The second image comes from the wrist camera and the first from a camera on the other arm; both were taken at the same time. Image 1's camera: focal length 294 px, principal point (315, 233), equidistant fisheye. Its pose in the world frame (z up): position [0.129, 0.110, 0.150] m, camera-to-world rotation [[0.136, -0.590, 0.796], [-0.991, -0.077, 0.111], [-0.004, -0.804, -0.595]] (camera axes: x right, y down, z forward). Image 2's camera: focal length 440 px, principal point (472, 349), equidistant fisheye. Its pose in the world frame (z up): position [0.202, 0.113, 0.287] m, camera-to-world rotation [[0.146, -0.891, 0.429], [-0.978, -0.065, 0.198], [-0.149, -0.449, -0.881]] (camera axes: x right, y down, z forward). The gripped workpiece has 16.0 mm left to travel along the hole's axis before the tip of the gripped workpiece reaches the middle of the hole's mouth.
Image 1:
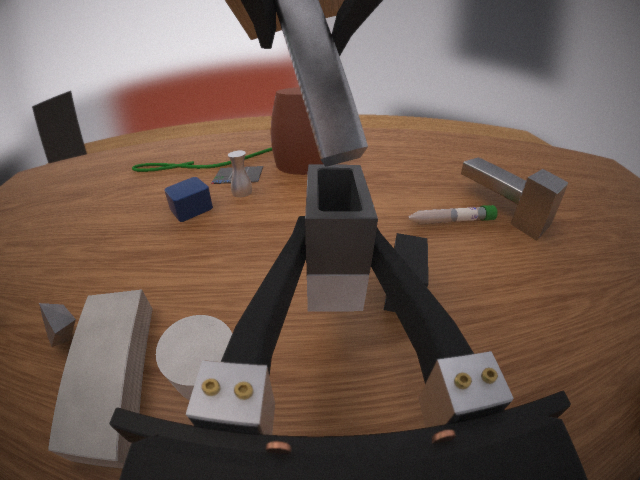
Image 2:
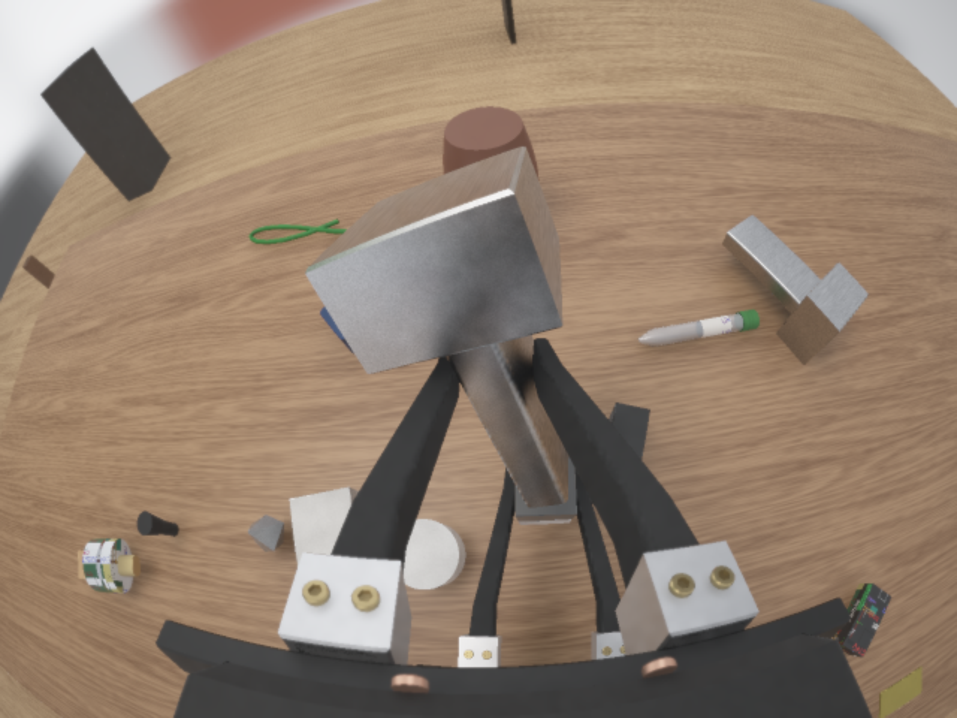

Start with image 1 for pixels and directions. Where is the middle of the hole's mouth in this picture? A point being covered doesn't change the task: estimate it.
(337, 186)
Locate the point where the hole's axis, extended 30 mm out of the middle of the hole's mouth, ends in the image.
(340, 120)
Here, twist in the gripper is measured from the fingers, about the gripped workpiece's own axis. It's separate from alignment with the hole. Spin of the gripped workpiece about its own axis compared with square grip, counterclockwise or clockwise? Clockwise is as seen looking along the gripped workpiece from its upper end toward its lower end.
clockwise
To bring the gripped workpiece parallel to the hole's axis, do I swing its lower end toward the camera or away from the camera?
away
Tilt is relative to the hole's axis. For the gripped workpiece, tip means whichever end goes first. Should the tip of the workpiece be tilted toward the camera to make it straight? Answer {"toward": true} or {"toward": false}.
{"toward": false}
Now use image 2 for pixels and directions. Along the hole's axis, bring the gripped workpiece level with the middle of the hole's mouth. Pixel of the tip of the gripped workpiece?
(548, 473)
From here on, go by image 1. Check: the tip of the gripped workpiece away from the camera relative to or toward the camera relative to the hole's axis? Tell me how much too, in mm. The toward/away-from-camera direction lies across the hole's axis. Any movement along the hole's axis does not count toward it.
toward, 5.9 mm
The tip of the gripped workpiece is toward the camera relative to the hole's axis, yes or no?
yes
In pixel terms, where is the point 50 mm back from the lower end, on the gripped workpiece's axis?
(310, 49)
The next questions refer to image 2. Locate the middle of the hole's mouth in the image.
(544, 460)
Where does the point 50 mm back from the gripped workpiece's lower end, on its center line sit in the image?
(508, 376)
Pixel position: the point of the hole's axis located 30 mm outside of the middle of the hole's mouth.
(545, 444)
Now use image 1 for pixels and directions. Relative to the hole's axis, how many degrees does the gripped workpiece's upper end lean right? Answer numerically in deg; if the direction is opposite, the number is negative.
-18
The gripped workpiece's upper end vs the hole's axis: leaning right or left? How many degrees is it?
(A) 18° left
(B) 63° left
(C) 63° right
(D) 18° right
A
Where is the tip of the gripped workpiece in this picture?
(343, 158)
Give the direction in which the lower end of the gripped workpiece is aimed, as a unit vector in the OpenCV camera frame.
[0.27, 0.95, 0.13]
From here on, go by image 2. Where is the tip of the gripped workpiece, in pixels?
(548, 466)
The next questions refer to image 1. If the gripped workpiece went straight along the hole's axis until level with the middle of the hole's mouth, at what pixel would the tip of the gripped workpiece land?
(341, 193)
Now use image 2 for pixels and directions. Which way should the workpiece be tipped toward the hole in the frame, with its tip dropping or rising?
rising
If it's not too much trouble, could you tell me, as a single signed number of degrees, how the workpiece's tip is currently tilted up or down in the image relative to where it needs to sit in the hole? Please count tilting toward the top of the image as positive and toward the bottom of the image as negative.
-28°
